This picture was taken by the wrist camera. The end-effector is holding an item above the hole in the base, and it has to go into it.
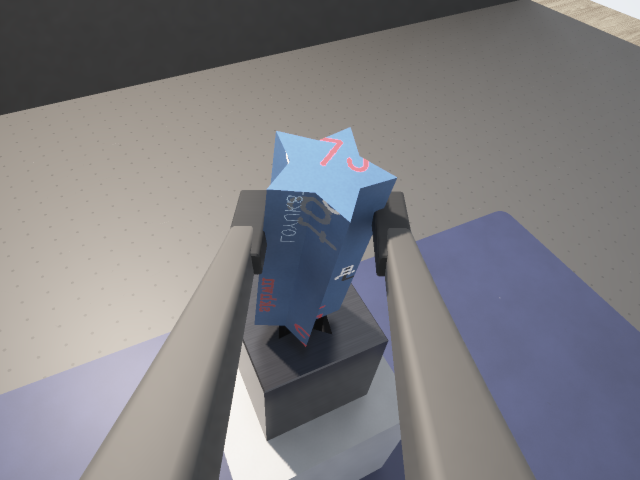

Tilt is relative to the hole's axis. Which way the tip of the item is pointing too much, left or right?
It points too much to the left.
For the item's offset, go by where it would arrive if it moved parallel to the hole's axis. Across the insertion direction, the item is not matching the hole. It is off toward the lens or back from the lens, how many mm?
Toward the lens, 4.6 mm.
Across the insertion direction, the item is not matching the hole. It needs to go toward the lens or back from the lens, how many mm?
Back from the lens, 4.6 mm.
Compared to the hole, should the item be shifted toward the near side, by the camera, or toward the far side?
Toward the far side, 4.6 mm.
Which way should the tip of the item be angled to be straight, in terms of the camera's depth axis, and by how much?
Toward the camera, 6°
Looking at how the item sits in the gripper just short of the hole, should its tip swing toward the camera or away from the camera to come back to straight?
Its tip should swing 6° toward the camera.
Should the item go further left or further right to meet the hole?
right
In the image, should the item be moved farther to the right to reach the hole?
Yes
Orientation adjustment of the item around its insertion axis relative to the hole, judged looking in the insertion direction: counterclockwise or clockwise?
counterclockwise
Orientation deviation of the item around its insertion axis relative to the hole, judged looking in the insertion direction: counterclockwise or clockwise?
clockwise
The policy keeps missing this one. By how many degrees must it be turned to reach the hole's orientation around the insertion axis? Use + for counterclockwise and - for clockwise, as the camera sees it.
28°
